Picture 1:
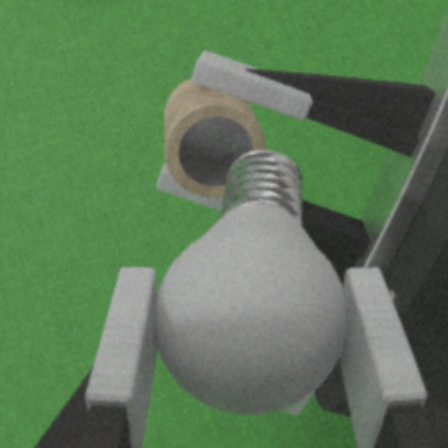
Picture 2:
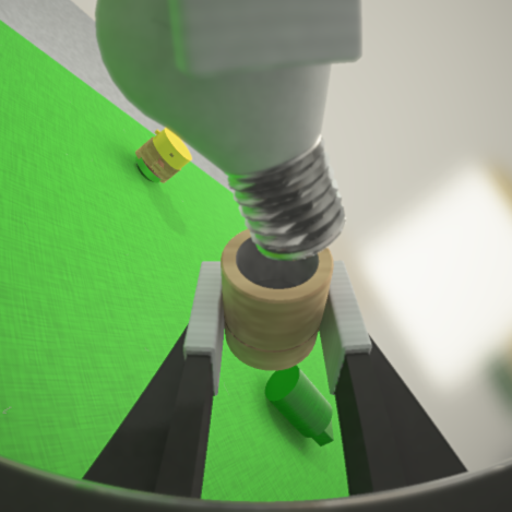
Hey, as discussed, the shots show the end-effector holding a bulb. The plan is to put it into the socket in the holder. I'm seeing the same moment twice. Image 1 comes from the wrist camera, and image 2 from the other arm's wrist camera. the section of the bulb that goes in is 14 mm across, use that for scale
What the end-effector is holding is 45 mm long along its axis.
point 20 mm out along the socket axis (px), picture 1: [226, 196]
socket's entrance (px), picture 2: [277, 257]
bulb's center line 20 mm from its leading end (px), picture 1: [256, 262]
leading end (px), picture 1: [264, 177]
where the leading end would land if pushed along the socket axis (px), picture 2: [293, 288]
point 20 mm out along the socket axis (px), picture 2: [283, 160]
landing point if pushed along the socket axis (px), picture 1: [254, 152]
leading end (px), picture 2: [300, 230]

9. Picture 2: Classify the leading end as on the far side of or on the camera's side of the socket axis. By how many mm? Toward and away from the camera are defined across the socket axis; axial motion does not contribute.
7.1 mm to the camera's side

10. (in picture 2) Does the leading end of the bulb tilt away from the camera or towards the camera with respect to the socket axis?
towards

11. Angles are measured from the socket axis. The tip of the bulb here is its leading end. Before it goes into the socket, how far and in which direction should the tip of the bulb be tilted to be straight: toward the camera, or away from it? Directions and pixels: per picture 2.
3° away from the camera
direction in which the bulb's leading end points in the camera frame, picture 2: [0.39, 0.84, 0.38]
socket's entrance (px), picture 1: [215, 152]

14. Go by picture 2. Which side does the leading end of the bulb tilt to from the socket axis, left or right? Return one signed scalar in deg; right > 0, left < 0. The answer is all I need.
21

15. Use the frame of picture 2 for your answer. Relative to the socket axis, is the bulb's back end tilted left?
yes

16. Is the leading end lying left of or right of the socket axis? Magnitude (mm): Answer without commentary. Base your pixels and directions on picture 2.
3.3 mm right

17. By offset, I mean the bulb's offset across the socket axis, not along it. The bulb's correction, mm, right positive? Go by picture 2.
-3.3 mm
